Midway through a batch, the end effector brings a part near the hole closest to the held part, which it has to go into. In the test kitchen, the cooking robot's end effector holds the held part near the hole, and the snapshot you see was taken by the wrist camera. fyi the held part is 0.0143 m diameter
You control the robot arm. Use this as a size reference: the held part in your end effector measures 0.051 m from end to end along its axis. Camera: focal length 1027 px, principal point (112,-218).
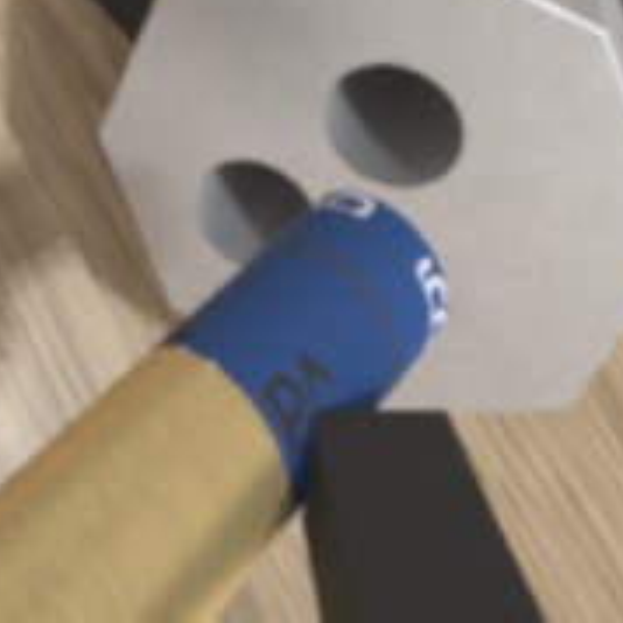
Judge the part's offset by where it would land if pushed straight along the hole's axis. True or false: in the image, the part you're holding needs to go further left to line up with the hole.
True

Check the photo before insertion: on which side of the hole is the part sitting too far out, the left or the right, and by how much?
The right, 1 mm

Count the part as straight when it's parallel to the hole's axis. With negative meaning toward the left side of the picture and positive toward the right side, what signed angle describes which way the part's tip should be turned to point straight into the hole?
-21°
